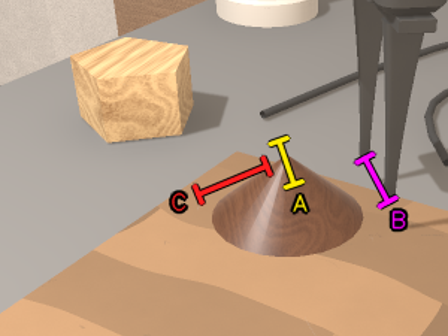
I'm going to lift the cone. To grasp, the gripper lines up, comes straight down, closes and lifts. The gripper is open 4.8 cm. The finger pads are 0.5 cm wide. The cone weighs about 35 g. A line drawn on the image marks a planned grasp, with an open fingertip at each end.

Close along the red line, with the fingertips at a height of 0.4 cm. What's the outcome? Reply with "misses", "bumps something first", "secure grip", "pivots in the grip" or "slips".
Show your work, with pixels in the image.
Open fingertips: (198, 194) and (266, 166)
Way in: clear.
Between the pads: nothing. They close 0.5 cm to the side of it.
Answer: misses
